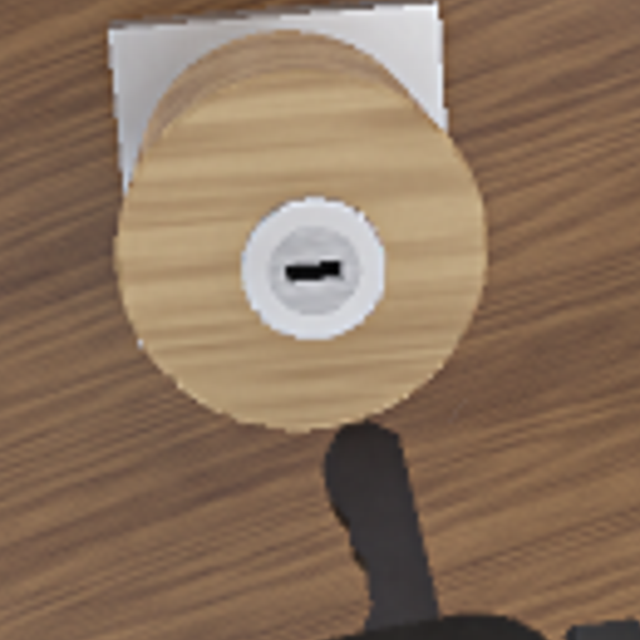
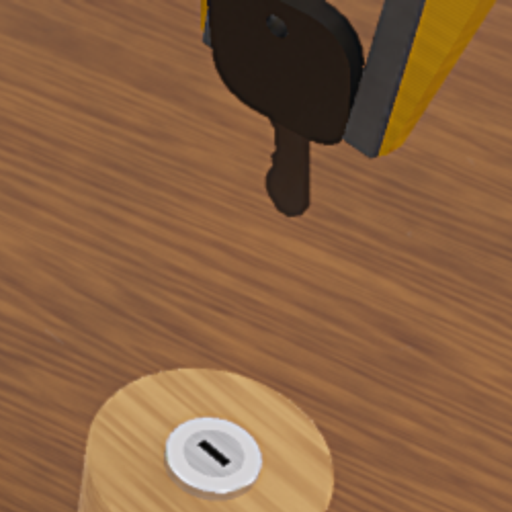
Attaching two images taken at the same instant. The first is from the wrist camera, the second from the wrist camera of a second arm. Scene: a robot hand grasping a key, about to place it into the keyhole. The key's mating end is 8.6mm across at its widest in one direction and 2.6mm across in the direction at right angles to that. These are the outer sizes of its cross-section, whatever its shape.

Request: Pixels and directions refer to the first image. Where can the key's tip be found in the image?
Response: [356, 430]
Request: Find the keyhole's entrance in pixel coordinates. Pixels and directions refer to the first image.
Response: [314, 271]
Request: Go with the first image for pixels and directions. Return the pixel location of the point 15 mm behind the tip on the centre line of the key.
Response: [377, 544]
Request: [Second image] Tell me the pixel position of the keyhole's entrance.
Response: [214, 453]
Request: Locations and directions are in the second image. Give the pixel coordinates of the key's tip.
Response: [287, 209]
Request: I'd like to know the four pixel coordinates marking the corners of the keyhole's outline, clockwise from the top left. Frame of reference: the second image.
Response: [196, 444], [204, 439], [231, 461], [223, 467]
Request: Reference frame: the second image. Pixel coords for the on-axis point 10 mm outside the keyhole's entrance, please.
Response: [221, 424]
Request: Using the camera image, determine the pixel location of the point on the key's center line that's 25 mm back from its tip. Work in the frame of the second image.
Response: [285, 119]
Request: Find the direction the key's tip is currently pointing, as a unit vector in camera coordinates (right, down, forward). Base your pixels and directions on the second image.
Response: [0.12, 0.35, 0.93]
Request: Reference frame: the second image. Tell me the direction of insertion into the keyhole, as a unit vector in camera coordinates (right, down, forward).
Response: [-0.12, 0.59, 0.80]
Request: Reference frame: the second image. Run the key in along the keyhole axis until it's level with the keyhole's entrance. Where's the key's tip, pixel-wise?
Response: [223, 445]
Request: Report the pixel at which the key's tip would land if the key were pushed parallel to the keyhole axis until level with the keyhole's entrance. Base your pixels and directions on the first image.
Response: [312, 250]
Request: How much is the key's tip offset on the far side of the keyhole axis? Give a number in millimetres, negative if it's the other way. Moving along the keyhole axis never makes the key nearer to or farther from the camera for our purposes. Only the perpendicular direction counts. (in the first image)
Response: -3.4
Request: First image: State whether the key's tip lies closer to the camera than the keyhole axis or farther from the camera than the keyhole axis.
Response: Closer
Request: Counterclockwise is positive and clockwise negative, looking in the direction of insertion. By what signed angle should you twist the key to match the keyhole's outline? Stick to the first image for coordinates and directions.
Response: -6.9°
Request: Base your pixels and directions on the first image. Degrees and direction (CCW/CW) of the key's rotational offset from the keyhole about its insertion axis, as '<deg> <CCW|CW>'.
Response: 6.9 CCW
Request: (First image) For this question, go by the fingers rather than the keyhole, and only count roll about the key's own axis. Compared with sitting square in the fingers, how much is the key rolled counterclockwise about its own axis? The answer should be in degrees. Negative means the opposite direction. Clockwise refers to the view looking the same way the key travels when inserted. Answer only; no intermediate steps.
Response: 6.9
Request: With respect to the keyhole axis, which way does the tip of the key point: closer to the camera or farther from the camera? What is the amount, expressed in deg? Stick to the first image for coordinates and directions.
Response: 21.0° closer
